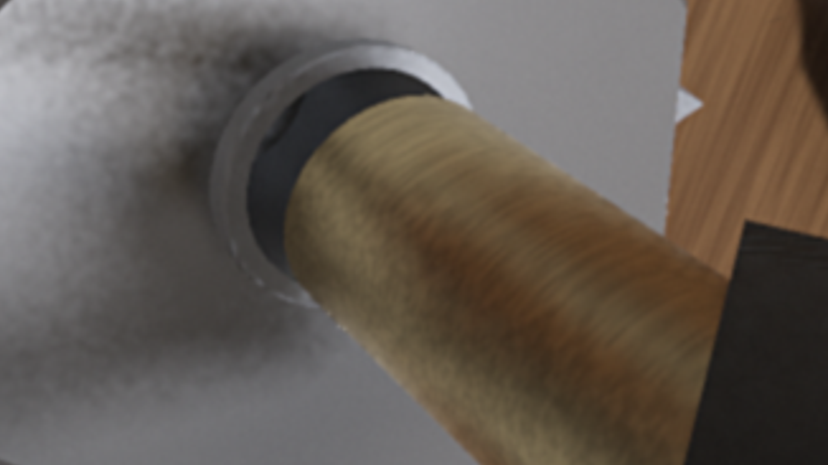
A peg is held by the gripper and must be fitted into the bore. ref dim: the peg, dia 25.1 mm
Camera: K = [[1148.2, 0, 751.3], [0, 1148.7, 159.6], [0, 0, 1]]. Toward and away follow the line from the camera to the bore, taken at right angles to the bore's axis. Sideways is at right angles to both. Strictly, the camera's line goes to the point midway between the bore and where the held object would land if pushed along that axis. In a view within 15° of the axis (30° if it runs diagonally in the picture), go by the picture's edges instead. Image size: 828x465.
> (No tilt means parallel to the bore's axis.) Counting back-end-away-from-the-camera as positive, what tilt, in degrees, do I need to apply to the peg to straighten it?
-2 degrees

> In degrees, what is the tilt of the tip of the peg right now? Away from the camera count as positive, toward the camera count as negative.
-2°

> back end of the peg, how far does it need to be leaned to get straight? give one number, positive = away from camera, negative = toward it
-2°

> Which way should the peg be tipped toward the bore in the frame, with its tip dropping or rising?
dropping

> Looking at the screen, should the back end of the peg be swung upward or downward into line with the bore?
upward

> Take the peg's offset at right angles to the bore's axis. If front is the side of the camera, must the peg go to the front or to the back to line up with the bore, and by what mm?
To the back, 1 mm.

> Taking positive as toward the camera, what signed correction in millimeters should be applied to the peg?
-1 mm

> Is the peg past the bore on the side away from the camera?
No
